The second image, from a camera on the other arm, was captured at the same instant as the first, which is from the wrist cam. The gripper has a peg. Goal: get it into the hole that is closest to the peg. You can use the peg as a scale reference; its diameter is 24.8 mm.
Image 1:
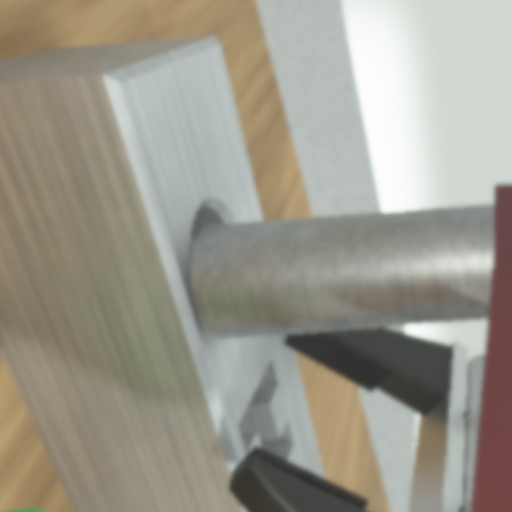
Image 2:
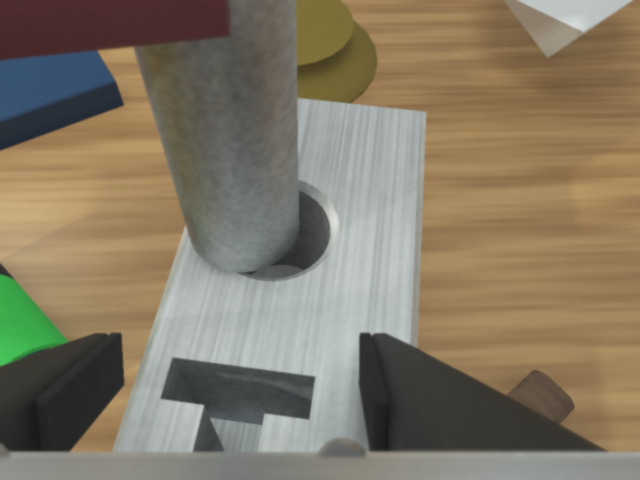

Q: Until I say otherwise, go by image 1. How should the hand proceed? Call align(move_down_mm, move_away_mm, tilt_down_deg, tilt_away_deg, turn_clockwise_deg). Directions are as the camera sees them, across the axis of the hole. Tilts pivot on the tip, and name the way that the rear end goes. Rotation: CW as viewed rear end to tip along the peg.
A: align(-4.2, 5.3, 0, 0, 0)
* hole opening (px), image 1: (220, 263)
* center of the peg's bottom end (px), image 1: (217, 282)
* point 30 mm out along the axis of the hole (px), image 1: (353, 253)
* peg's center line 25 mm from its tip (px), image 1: (332, 273)
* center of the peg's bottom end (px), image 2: (244, 225)
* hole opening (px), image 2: (274, 225)
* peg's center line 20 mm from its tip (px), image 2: (235, 165)
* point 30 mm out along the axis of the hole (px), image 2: (267, 130)
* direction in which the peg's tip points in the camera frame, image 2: [-0.02, 0.56, 0.83]
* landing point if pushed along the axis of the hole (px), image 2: (244, 228)
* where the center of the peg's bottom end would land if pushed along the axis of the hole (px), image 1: (212, 282)
